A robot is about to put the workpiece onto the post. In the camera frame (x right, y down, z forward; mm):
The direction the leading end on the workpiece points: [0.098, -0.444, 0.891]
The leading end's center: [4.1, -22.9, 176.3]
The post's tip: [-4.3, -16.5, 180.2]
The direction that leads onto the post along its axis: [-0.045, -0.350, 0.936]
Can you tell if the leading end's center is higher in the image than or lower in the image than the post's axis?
Higher
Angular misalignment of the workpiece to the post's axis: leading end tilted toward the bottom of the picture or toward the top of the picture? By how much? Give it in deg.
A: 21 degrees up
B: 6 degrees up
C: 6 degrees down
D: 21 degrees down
B
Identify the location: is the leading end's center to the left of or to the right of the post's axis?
Right
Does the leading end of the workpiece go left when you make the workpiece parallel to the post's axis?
Yes
